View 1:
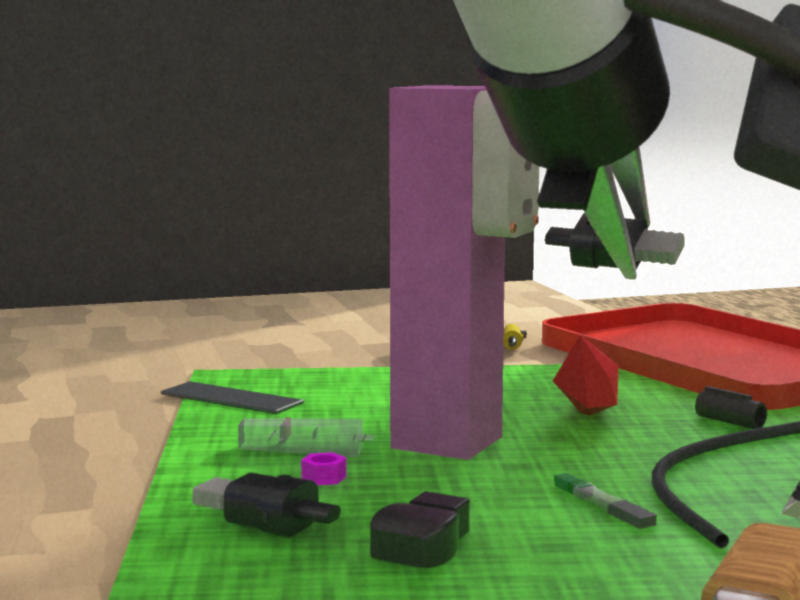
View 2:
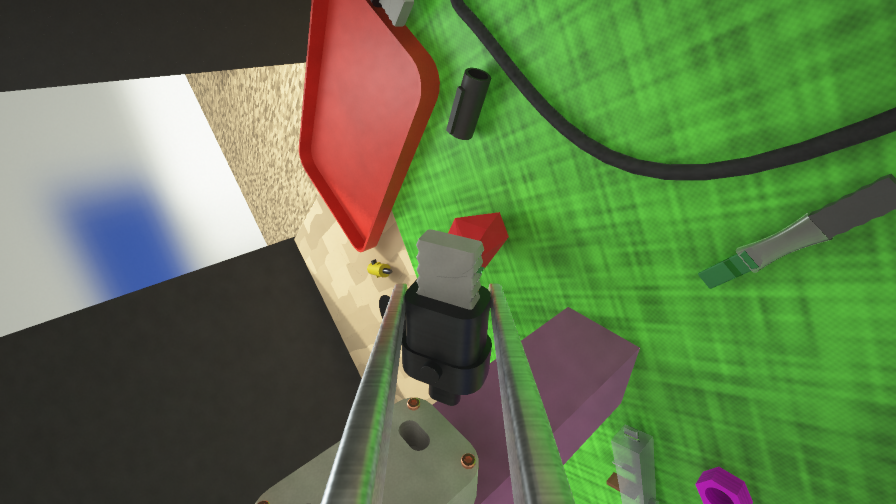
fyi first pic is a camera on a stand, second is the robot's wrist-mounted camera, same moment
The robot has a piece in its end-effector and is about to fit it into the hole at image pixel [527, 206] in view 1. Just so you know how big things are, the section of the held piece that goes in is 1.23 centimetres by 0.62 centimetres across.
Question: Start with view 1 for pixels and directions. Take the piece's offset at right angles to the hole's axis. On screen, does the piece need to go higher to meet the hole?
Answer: Yes
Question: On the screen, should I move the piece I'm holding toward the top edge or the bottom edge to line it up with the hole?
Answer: top
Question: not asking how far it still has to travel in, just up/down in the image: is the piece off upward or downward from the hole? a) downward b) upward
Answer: a
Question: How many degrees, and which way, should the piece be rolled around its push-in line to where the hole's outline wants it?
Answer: 25° clockwise.
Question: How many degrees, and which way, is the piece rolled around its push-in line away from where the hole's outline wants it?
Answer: 25° counterclockwise.
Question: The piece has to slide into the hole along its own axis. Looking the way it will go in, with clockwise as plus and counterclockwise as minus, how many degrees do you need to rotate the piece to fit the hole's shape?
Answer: +25°
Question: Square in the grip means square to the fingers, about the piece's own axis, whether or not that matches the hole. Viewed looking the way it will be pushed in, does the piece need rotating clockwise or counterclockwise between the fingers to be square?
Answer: counterclockwise
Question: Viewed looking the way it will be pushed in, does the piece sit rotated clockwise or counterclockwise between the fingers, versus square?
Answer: clockwise
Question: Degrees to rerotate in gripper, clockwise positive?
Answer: -24°
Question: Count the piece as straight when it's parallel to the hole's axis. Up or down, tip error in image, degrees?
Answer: Up 2°
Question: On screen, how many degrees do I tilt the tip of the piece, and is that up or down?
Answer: 2°, down
